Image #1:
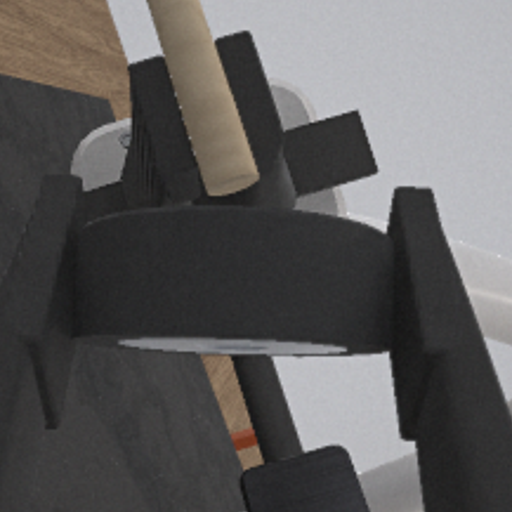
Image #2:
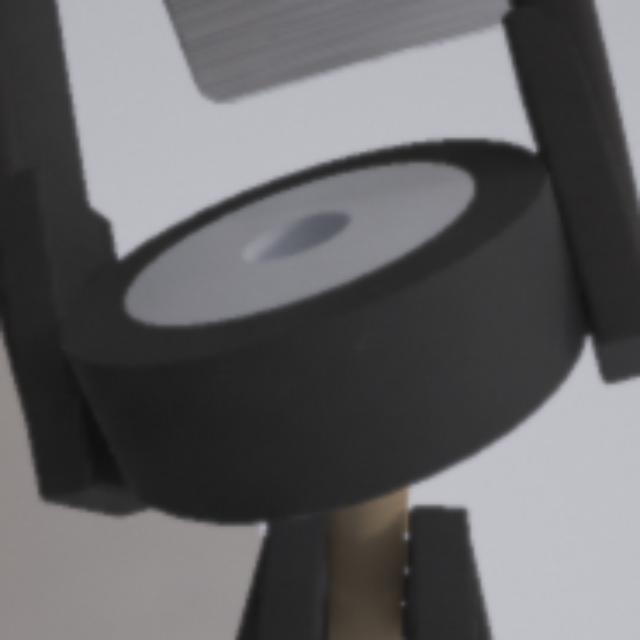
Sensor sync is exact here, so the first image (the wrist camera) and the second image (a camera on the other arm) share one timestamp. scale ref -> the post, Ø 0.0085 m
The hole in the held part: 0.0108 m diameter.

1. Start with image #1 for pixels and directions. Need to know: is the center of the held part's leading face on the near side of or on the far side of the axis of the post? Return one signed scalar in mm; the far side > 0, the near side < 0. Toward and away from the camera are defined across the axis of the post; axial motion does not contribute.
2
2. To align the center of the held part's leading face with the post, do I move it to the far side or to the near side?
Near side
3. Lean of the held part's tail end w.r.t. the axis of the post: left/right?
Left
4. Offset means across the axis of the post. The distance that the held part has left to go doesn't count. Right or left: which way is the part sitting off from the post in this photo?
left
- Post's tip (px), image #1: (233, 185)
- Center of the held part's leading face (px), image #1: (236, 239)
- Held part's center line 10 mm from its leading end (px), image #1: (234, 303)
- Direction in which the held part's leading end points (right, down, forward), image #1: [0.03, -0.99, 0.17]
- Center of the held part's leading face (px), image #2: (351, 386)
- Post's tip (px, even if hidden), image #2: (370, 448)
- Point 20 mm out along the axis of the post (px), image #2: (376, 266)
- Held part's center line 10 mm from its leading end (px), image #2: (319, 298)
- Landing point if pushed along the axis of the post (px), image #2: (350, 457)
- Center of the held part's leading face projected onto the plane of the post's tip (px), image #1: (220, 192)
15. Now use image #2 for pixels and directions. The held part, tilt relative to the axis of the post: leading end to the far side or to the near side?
Far side
